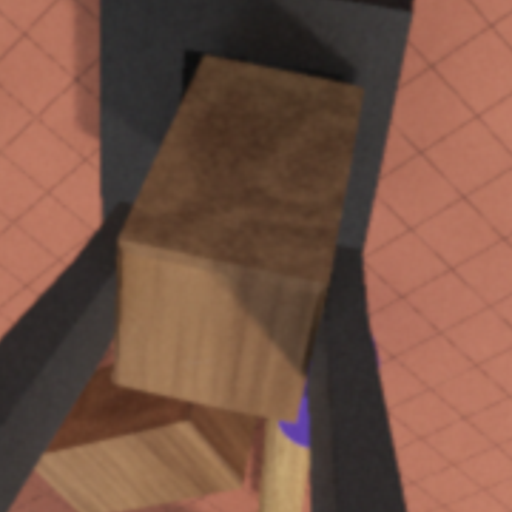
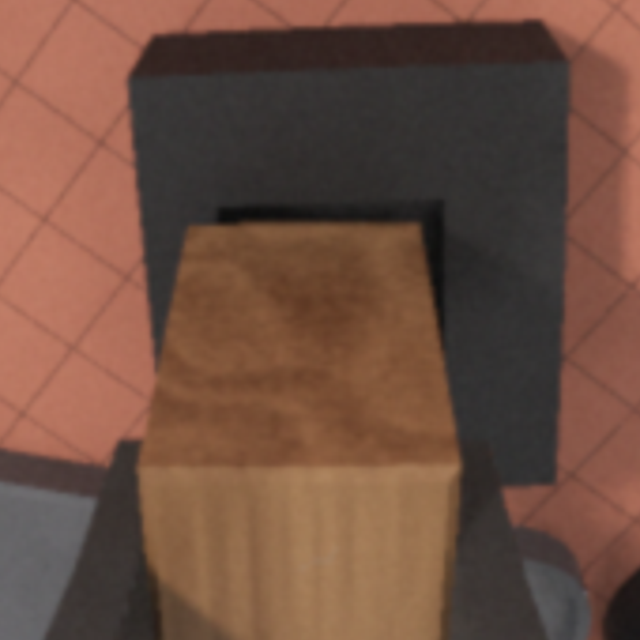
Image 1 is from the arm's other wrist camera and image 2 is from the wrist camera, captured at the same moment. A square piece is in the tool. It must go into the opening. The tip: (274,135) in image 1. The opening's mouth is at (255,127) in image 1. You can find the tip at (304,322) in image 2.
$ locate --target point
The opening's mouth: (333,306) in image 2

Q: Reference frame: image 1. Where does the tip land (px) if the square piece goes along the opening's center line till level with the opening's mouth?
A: (276,127)

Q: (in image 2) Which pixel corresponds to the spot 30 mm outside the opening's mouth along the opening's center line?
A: (331,410)

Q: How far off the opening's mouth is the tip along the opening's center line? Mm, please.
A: 2.9 mm

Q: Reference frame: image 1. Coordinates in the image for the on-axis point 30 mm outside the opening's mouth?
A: (229,219)

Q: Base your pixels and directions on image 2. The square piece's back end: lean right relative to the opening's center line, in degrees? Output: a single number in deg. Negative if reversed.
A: 1

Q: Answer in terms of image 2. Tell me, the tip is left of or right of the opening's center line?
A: Left

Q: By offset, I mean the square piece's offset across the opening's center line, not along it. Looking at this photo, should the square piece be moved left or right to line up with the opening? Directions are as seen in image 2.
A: It should be moved right.

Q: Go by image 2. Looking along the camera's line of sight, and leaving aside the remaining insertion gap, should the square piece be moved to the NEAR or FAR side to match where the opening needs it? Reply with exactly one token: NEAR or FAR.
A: NEAR

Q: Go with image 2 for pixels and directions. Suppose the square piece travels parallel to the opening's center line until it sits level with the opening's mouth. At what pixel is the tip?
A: (305,313)

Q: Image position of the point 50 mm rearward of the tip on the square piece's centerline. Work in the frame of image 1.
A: (224,298)

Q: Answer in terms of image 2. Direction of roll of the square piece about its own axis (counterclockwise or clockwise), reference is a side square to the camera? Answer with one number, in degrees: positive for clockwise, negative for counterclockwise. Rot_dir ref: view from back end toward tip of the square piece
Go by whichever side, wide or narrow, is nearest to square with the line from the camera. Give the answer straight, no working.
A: -1

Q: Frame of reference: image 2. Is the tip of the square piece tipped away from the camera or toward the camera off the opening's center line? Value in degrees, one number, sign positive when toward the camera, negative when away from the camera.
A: 2

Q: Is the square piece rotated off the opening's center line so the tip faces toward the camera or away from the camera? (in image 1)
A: Away

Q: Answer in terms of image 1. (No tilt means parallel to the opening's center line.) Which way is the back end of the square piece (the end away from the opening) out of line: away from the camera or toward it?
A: Toward it
